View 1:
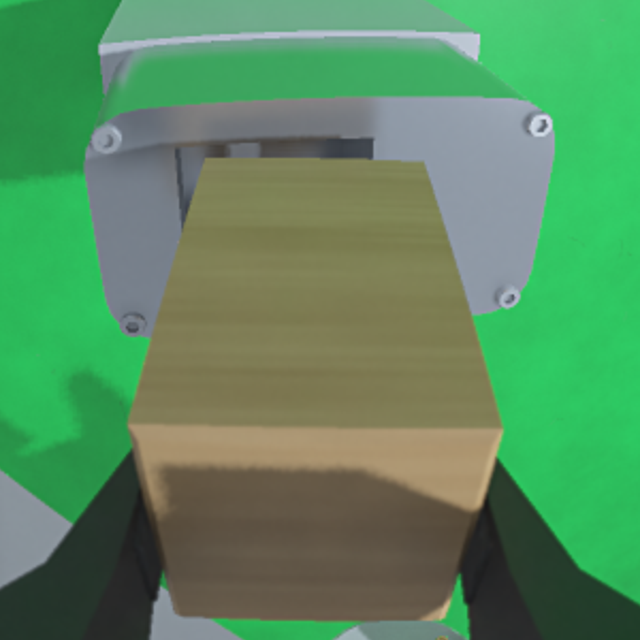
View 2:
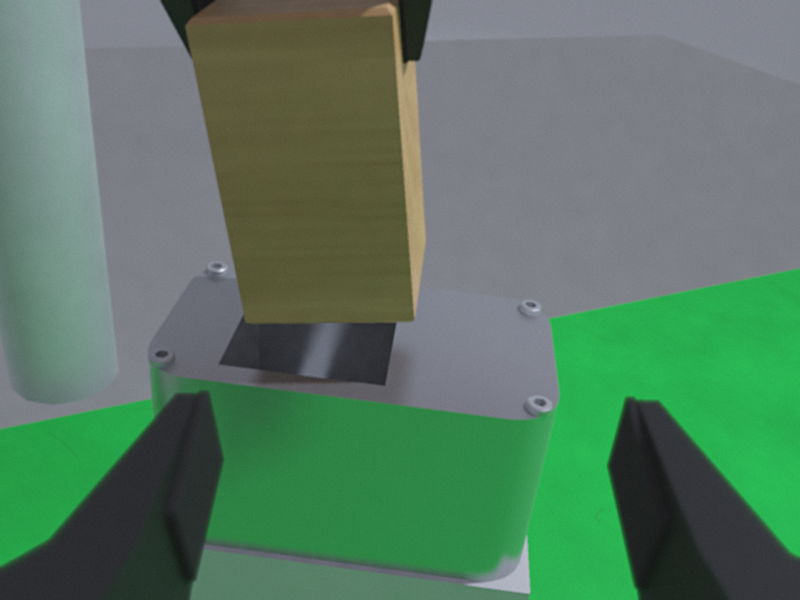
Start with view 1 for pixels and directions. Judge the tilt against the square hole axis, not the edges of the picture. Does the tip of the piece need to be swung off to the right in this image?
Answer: No.
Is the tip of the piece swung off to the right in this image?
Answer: Yes.
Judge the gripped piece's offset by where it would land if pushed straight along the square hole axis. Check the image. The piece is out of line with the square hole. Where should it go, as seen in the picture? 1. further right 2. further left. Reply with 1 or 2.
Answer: 2
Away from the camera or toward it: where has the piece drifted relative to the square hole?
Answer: Toward it
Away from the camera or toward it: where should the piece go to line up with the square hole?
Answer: Away from it
